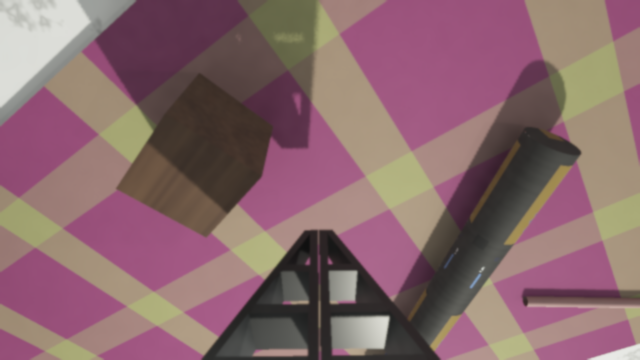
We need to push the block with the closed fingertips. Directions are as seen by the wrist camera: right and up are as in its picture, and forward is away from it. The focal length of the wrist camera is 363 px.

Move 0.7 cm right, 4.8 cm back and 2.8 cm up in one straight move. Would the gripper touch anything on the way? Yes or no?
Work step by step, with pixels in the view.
Path of the gripper's tip: [318, 240] to [357, 122]
Height above the table: 2.0 cm to 4.4 cm
Nothing is in the way.
Answer: No

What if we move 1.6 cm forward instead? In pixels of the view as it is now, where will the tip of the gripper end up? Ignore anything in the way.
[318, 232]
